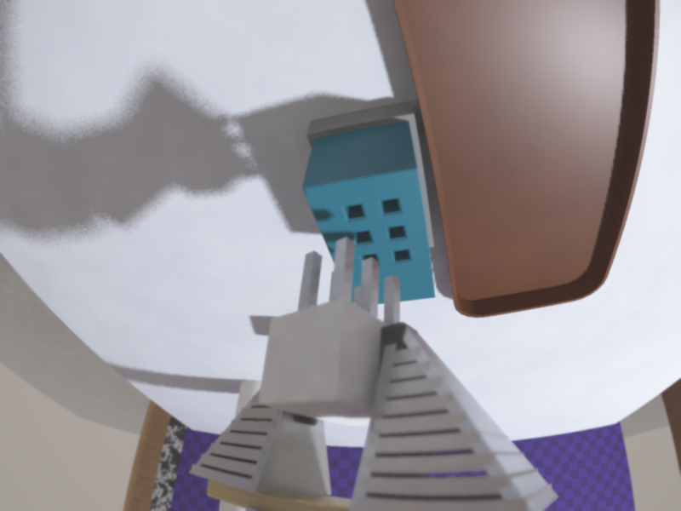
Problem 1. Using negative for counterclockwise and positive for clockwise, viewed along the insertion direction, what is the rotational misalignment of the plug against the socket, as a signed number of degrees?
-23°

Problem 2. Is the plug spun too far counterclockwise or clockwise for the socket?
Counterclockwise

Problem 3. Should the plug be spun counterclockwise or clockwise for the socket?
Clockwise

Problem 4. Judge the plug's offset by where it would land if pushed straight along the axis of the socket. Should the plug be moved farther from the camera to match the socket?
Yes

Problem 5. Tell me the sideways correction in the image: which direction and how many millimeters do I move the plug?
Right, 7.8 mm

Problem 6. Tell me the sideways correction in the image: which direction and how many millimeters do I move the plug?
Right, 7.8 mm

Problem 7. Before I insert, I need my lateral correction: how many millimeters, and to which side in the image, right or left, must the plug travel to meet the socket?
7.8 mm, right

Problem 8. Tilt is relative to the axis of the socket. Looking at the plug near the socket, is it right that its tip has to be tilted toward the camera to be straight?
No
